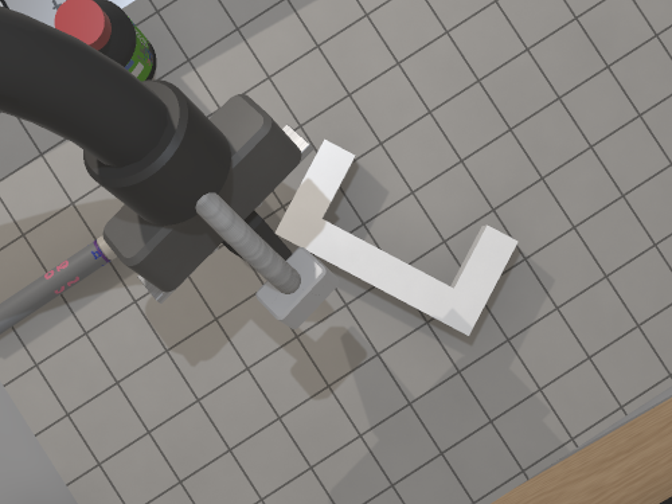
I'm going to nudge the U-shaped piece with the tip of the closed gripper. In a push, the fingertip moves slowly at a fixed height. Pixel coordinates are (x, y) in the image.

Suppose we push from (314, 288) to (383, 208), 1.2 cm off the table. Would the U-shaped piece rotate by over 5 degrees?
Yes
